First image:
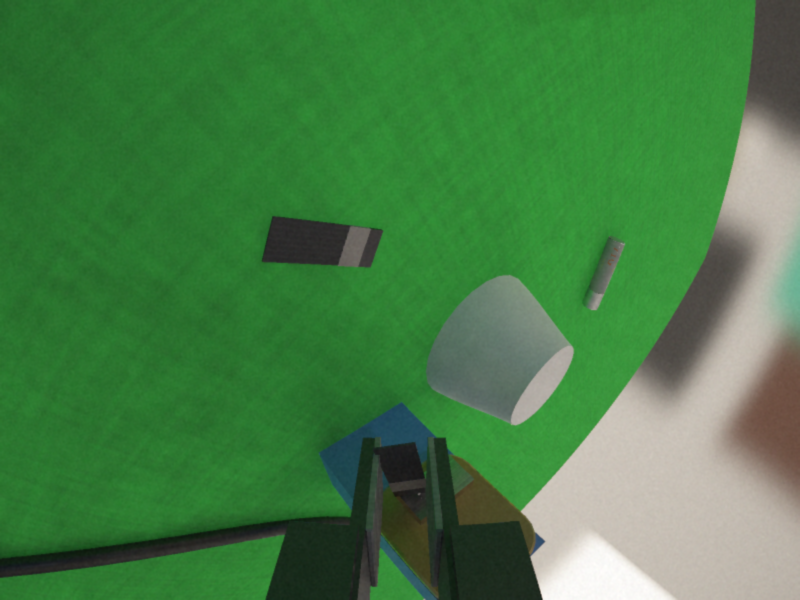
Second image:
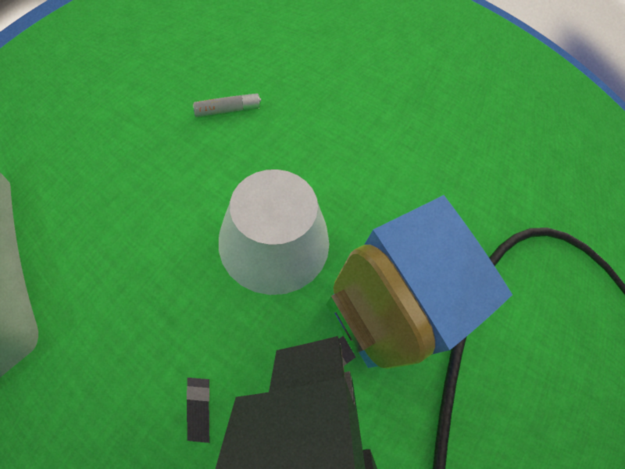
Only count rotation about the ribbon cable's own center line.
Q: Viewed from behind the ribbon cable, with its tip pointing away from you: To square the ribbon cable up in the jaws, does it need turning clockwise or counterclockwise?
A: Clockwise
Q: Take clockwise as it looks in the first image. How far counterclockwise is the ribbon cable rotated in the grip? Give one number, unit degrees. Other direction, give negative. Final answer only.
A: +5
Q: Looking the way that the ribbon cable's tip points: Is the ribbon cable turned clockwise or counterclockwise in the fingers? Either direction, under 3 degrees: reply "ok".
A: Counterclockwise
